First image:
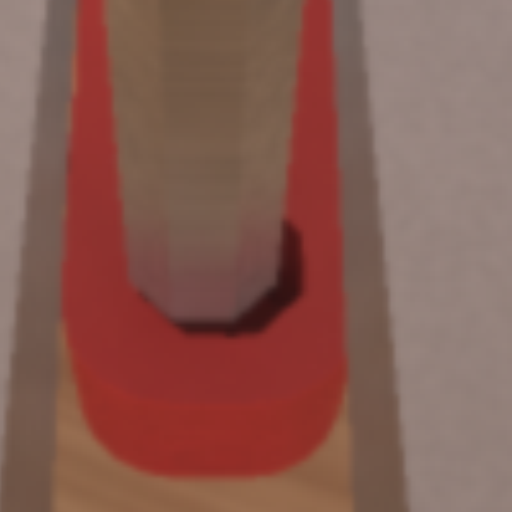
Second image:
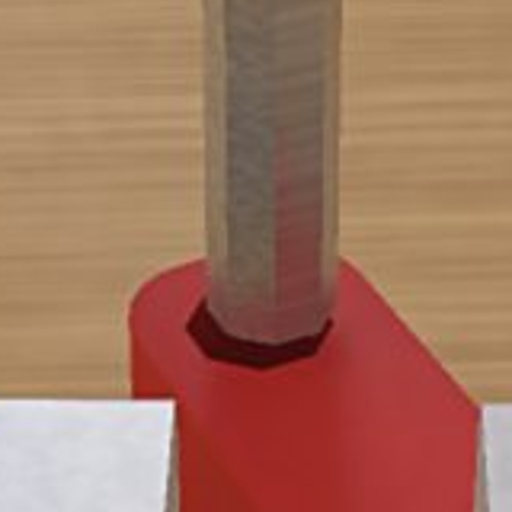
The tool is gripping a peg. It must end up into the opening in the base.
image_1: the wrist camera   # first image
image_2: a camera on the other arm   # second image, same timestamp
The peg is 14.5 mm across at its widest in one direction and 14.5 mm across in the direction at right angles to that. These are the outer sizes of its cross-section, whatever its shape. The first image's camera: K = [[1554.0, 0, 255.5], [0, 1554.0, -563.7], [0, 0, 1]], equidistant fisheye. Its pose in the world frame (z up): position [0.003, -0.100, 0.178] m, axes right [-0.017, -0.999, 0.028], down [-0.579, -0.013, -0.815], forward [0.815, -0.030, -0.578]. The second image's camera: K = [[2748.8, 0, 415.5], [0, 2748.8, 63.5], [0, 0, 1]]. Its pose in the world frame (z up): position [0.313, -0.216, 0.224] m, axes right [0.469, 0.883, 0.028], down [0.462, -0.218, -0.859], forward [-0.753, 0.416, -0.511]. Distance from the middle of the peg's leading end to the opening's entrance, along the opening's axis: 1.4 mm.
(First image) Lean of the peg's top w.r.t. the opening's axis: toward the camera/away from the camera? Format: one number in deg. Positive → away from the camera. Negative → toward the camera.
0
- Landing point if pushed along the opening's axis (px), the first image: (202, 264)
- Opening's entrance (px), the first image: (221, 263)

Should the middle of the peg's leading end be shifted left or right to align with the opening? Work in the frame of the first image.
Right

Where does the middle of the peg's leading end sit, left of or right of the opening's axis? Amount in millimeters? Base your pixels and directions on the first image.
Left, 1.8 mm
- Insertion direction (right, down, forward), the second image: [-0.03, 0.86, 0.51]
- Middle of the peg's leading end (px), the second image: (272, 311)
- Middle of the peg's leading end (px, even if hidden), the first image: (202, 259)
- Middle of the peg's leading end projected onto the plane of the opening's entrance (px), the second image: (272, 320)
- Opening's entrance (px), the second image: (258, 325)

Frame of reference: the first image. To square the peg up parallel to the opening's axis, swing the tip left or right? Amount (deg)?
0°

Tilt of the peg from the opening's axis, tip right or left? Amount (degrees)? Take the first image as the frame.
0°
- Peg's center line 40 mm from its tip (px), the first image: (203, 59)
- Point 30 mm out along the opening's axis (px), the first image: (224, 124)
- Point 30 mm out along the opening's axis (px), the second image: (258, 113)
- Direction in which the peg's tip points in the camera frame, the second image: [-0.03, 0.86, 0.51]

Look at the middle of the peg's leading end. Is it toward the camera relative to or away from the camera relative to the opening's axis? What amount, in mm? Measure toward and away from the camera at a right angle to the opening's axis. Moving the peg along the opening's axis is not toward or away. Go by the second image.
Away, 1.0 mm
